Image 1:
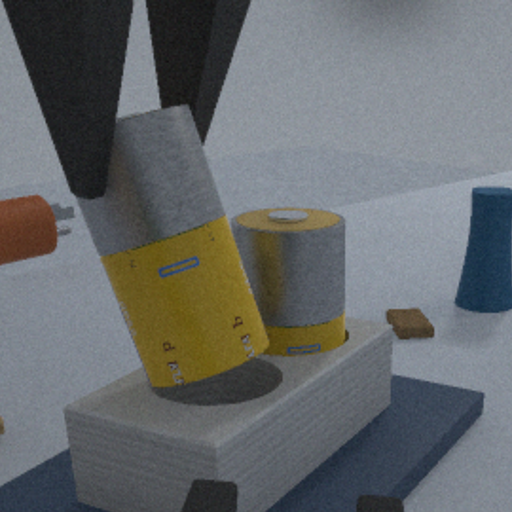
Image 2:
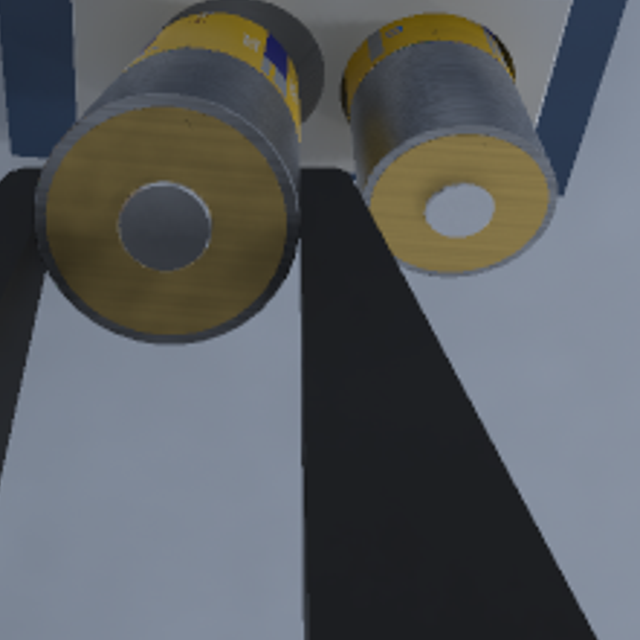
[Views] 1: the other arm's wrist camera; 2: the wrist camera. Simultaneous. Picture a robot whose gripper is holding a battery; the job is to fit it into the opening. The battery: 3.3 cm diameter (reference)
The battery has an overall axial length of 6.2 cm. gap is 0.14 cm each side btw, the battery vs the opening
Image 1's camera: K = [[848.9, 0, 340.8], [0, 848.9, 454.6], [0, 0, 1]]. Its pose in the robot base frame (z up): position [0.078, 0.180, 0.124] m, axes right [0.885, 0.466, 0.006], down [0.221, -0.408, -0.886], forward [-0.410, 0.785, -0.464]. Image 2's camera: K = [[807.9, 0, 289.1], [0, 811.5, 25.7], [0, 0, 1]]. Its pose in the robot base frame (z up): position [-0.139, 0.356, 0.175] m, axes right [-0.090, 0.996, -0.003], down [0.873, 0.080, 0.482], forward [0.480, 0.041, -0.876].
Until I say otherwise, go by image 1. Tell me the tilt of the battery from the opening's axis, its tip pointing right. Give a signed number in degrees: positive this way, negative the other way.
16.1

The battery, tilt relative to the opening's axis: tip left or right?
right

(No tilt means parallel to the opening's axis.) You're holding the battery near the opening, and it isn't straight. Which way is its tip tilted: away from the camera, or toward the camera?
toward

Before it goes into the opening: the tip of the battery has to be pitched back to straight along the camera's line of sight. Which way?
Away from the lens

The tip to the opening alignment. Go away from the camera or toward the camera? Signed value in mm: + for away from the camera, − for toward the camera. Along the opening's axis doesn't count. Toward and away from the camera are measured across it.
3.7

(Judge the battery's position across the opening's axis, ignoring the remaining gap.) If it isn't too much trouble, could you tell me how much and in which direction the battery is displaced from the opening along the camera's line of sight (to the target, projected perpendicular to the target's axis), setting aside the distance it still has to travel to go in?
3.7 mm toward the camera

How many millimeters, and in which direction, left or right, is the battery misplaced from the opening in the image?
1.3 mm, left

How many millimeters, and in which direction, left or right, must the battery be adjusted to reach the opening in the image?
1.3 mm, right
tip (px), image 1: (210, 363)
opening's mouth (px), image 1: (216, 378)
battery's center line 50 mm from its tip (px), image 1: (139, 171)
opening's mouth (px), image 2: (236, 75)
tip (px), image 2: (215, 95)
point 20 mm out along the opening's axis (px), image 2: (230, 135)
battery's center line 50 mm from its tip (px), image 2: (178, 190)
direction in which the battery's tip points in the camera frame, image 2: [0.01, -0.18, 0.98]
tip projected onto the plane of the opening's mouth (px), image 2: (217, 79)
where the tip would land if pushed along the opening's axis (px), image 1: (211, 383)
